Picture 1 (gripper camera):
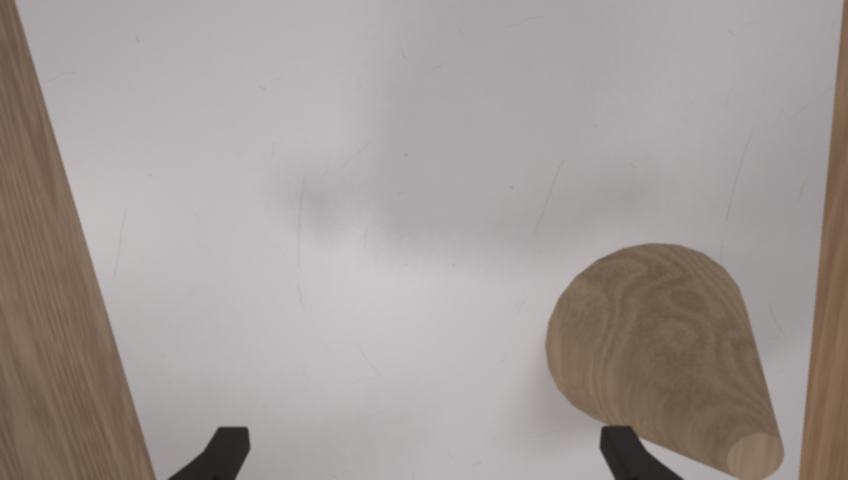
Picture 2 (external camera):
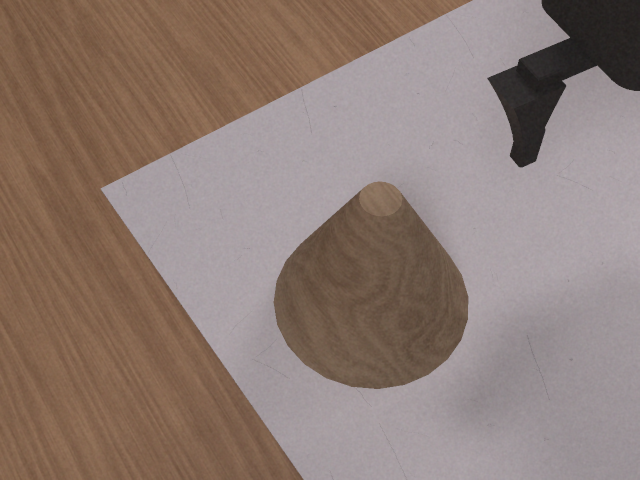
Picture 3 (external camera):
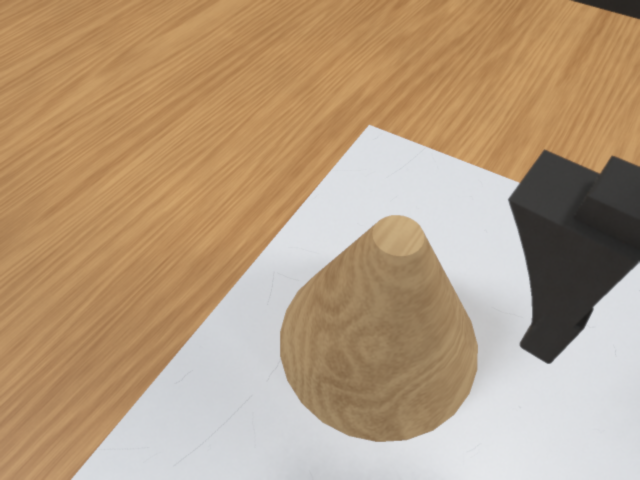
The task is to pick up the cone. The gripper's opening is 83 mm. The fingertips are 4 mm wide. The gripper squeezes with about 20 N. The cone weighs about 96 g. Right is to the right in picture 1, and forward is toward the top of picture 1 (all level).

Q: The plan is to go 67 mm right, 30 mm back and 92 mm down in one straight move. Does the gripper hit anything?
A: Yes.
